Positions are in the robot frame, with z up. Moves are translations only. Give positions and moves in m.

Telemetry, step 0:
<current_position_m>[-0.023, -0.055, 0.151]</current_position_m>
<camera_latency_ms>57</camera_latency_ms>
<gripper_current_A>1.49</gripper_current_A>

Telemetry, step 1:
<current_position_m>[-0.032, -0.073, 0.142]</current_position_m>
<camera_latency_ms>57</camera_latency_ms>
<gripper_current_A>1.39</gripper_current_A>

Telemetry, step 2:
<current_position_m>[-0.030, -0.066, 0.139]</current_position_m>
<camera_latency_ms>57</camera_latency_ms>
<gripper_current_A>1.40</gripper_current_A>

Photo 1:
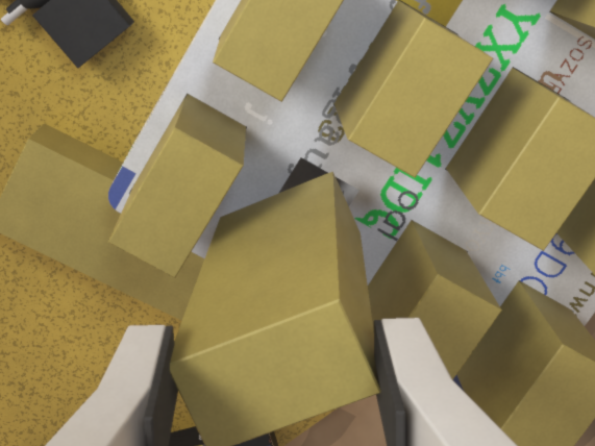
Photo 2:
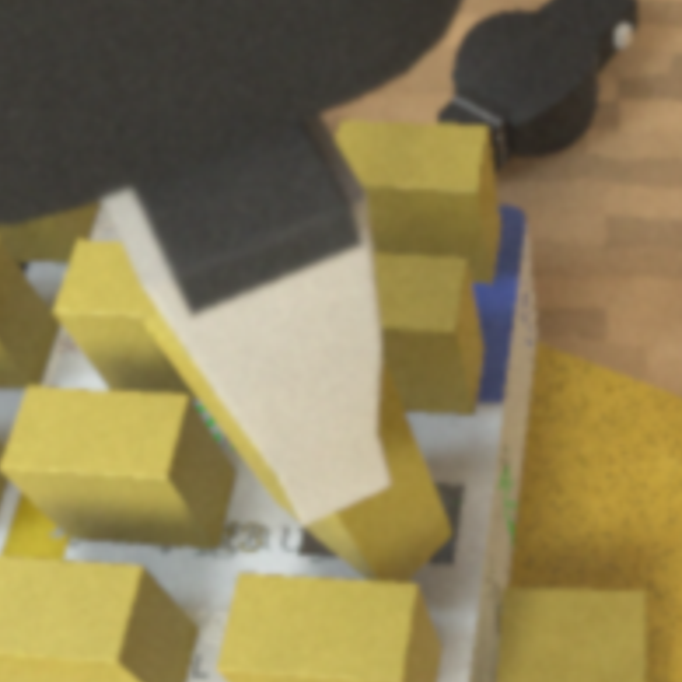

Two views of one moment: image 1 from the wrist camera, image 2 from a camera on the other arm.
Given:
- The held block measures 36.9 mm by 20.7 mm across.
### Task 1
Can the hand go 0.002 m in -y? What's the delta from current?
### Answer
[0.000, -0.002, 0.000]
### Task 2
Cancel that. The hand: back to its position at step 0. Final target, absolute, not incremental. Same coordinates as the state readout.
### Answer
[-0.023, -0.055, 0.151]
